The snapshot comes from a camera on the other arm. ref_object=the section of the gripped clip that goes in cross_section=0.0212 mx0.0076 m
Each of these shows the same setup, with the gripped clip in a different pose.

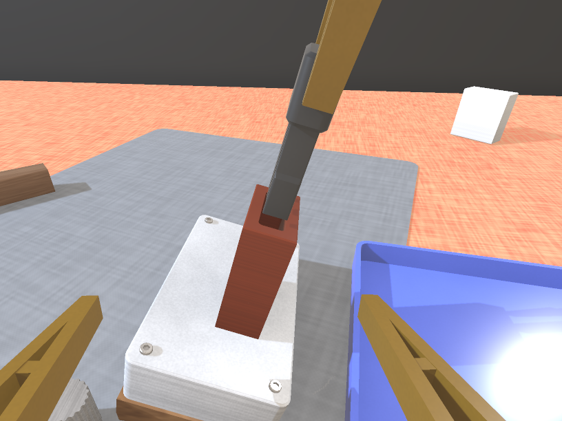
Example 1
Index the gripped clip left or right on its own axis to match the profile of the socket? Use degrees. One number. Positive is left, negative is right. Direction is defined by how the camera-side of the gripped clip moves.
0

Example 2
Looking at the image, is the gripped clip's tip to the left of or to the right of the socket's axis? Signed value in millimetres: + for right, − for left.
0.0

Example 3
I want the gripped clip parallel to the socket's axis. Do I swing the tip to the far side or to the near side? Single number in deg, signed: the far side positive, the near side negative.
0

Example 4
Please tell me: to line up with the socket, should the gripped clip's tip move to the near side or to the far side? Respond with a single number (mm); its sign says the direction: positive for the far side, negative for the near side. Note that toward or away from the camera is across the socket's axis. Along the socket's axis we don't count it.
0.0

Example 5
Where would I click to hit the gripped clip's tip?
(277, 201)

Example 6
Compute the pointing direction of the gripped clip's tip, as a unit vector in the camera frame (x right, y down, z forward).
[-0.23, 0.78, 0.58]

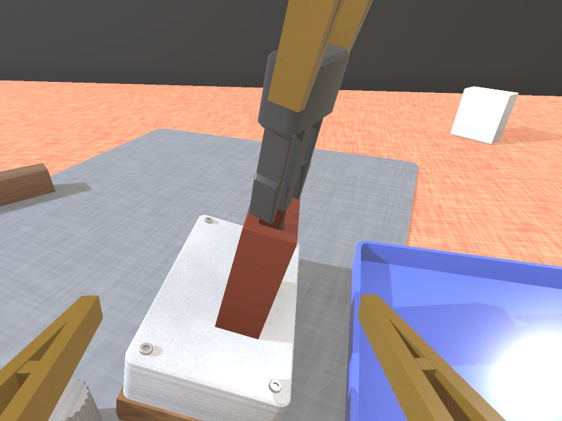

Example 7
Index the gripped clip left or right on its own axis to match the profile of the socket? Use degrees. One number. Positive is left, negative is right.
-23

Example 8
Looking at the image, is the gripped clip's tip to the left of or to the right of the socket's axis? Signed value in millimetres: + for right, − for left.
-0.3

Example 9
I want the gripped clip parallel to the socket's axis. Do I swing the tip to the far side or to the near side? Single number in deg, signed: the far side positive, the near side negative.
-6

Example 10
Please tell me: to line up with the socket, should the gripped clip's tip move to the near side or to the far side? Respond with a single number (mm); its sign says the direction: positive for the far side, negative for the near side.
+2.7

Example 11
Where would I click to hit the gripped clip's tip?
(275, 204)

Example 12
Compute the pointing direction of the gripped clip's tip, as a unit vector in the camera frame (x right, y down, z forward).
[-0.14, 0.74, 0.66]

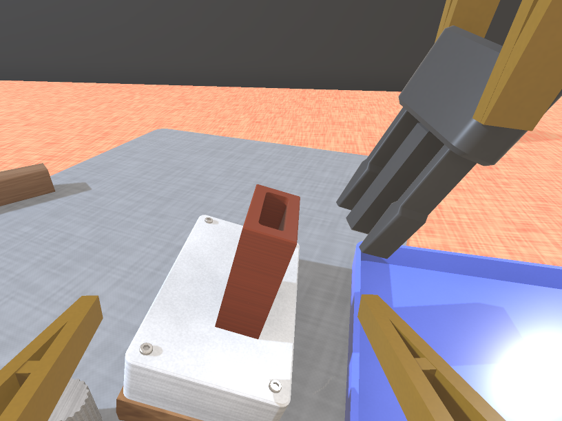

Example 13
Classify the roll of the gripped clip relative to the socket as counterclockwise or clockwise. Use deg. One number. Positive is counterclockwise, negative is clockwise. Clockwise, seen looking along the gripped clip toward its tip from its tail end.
+18

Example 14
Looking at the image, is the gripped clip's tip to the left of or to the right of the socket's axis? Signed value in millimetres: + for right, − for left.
+23.4

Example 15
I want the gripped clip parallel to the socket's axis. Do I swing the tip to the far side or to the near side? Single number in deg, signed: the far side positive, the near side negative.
0

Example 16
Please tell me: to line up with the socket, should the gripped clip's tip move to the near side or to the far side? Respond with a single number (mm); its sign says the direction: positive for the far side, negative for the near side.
+16.9

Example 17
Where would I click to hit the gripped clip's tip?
(360, 228)

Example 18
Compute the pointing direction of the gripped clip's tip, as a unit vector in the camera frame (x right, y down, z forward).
[-0.39, 0.70, 0.60]

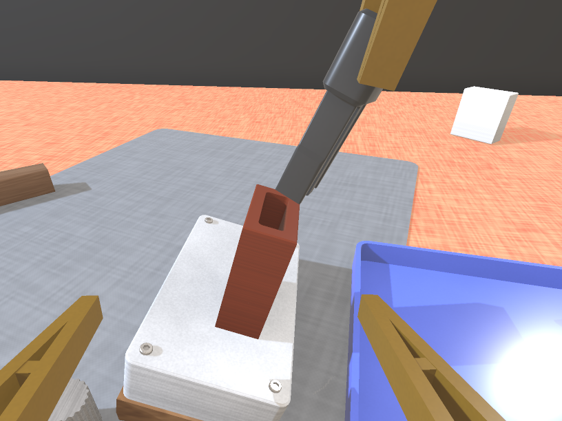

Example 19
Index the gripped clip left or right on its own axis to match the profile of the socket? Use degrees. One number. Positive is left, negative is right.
-18

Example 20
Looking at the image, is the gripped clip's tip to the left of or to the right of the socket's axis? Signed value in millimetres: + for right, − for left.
+4.2

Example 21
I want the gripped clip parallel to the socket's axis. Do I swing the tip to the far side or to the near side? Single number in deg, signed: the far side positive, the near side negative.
+3

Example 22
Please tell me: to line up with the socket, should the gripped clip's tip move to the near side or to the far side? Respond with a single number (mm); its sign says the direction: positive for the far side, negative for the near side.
+5.2

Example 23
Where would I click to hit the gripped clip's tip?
(297, 188)

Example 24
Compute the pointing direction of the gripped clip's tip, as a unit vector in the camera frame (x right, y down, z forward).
[-0.39, 0.75, 0.54]

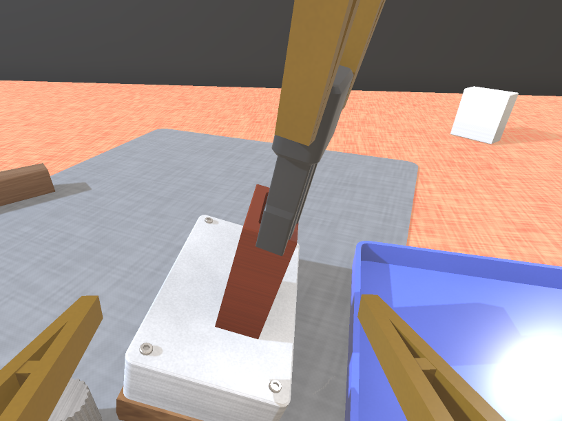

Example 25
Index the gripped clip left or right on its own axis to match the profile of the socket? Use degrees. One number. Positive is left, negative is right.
-11

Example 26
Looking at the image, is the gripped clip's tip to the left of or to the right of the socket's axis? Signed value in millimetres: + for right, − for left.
+3.2

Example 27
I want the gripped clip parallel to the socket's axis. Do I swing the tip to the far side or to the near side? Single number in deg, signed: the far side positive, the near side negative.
-3

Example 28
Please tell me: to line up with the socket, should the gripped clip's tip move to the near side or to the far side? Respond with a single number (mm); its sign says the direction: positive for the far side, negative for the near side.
+13.4

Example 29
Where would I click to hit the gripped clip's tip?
(278, 232)

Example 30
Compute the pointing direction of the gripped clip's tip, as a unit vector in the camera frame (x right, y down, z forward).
[-0.17, 0.77, 0.62]

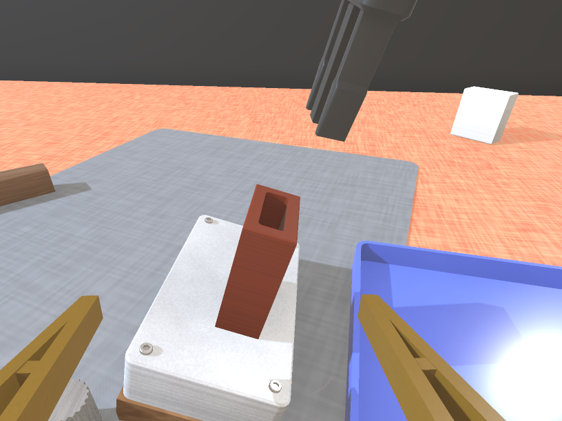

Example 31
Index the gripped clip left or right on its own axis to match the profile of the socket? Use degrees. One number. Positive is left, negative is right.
+11

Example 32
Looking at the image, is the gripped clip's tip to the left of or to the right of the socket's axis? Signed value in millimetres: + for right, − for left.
+5.0

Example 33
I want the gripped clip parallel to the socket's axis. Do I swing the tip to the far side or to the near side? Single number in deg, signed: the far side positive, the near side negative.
-5

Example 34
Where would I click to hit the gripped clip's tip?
(323, 123)

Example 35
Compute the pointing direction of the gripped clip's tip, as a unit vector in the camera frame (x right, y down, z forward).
[-0.22, 0.73, 0.65]

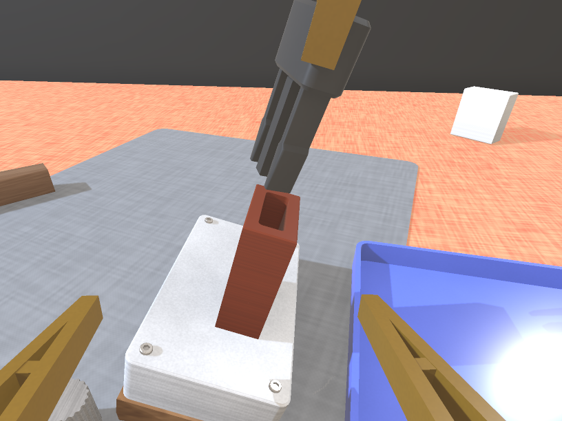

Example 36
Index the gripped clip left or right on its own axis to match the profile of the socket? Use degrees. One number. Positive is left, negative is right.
+22

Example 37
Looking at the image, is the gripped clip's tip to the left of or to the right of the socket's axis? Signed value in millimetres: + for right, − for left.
-4.9

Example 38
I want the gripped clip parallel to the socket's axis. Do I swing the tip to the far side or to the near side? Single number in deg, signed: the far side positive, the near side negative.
+1

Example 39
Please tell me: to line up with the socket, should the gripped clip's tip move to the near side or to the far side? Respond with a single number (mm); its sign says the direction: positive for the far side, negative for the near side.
+1.6

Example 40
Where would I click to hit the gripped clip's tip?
(269, 174)

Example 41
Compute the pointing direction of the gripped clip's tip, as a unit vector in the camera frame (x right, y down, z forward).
[-0.29, 0.77, 0.57]

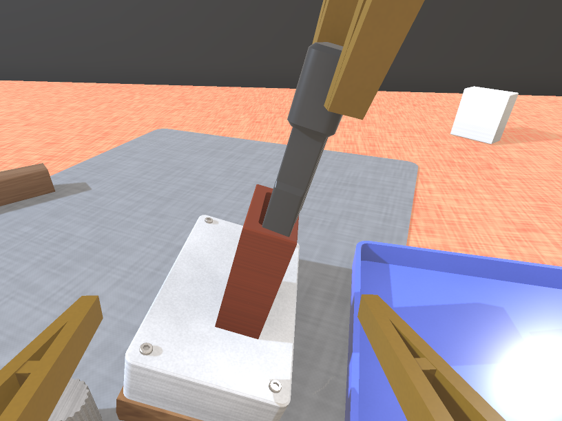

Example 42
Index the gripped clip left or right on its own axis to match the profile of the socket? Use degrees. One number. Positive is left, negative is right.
-9

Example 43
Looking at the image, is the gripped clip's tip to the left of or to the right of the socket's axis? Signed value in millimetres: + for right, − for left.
+3.0

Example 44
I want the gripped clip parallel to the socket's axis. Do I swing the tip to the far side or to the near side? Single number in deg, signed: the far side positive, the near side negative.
+2

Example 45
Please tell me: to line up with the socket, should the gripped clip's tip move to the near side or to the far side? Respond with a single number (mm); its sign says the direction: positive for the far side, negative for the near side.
+11.7

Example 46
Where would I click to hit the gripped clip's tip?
(283, 216)

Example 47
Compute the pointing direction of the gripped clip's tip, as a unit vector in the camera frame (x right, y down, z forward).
[-0.23, 0.80, 0.55]
